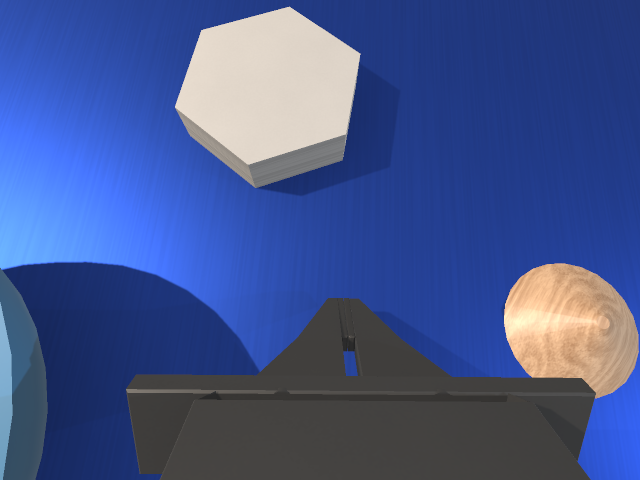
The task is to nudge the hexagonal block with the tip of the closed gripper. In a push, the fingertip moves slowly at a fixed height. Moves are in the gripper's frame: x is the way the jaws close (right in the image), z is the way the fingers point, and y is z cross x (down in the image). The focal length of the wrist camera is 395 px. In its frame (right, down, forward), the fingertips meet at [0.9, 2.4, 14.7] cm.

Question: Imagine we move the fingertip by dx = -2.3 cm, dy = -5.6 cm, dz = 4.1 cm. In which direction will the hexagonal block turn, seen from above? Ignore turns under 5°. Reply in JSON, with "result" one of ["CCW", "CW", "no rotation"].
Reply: {"result": "no rotation"}
